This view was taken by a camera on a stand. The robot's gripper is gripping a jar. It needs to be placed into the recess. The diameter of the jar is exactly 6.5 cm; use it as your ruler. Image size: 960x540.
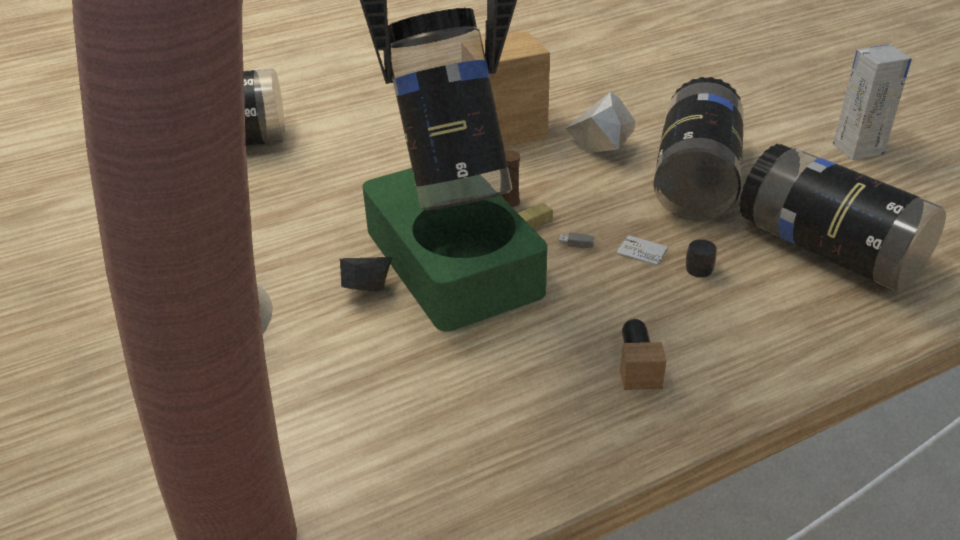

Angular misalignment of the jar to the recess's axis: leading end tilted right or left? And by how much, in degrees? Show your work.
Leading end at [467, 200]
50 mm back along its center line: [451, 129]
If it were straight, that would be at [464, 137]
The difference has a component of 12.7 px left
At about 1.49 px/mm, that's 12.7 / 1.49 = 8.5 mm
Its top leans asin(8.5 / 50) = 10° that way, so its leading end points right
Answer: 10 degrees right
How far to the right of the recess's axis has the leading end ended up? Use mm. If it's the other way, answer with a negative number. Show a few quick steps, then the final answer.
Leading end at [467, 200], recess at [464, 226]
Gap along the axis ≈ 18.3 mm
Pushed straight in, it lands at [467, 222]
Its miss has a component of 4.0 px right
Scale that way ≈ 1.42 px/mm
Offset = 4.0 / 1.42 = 2.8 mm
Answer: 2.8
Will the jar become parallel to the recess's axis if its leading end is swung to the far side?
Yes
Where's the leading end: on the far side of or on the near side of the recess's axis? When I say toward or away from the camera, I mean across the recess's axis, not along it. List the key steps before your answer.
Leading end at [467, 200], recess at [464, 226]
Gap along the axis ≈ 18.3 mm
Pushed straight in, it lands at [467, 222]
Its miss has a component of 4.4 px to the far side
Scale that way ≈ 0.82 px/mm
Offset = 4.4 / 0.82 = 5.4 mm
Answer: Far side
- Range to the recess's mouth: 63.6 cm
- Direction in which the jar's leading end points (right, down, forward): [0.21, 0.97, 0.14]
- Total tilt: 31 degrees
